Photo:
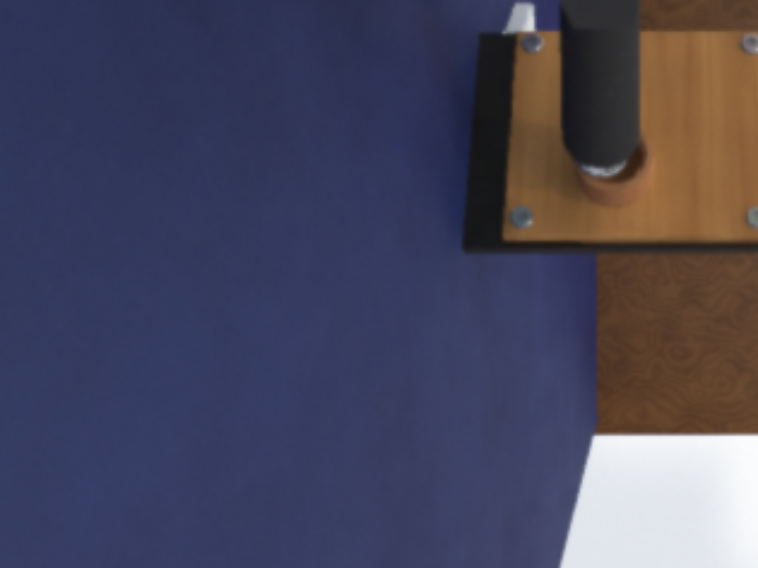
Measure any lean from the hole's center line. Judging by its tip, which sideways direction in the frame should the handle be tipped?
Right
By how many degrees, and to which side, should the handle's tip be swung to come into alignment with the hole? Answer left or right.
3 degrees, right
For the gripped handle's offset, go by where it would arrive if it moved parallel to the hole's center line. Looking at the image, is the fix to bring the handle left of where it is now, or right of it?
The fix is to bring it right.
